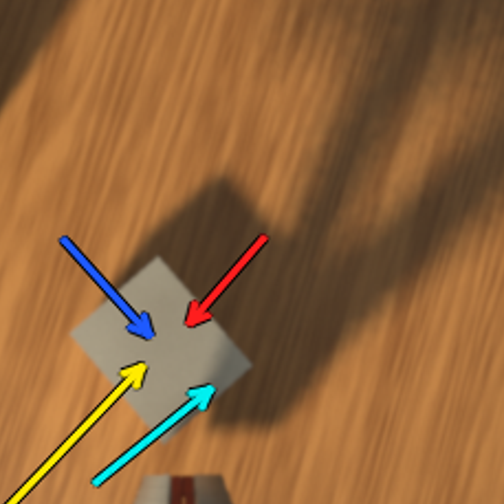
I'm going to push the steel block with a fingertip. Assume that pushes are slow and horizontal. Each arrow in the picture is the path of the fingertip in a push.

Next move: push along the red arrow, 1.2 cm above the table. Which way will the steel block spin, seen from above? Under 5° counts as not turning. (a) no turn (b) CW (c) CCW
a
